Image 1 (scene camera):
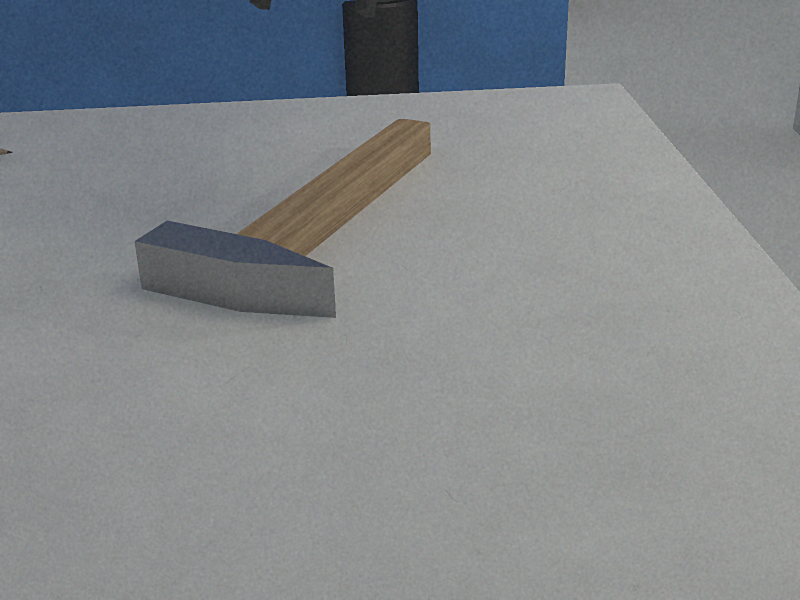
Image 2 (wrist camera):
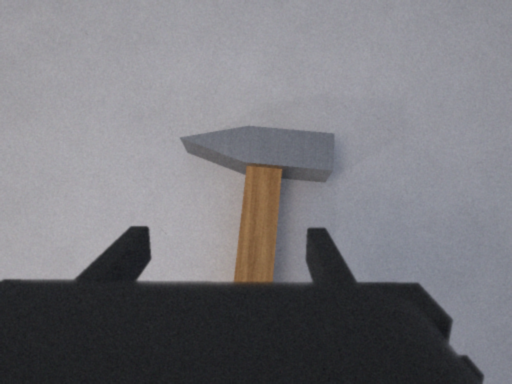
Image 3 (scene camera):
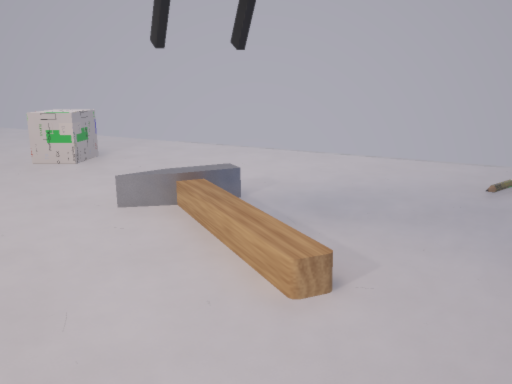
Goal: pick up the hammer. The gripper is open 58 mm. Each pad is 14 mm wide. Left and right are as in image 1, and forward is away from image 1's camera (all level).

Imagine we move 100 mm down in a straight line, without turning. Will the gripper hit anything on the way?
No.
